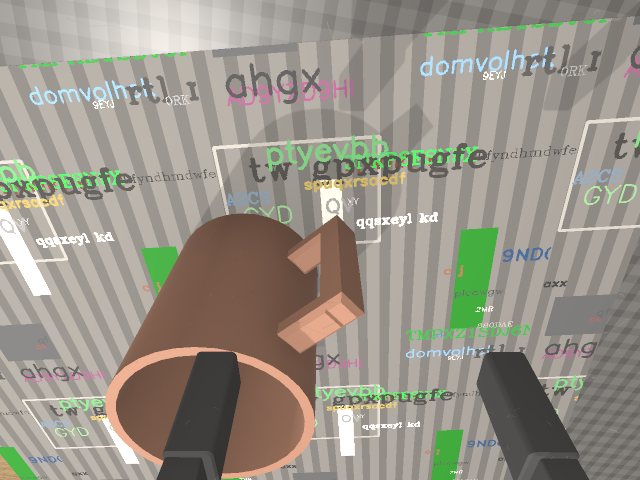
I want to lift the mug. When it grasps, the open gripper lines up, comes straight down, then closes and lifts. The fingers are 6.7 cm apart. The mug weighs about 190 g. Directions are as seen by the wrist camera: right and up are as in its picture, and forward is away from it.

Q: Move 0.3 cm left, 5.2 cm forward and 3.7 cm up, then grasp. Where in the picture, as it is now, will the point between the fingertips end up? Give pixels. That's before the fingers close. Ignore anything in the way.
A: (339, 238)

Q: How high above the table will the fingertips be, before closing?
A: 3.1 cm

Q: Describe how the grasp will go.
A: A finger hits the mug on the way in.
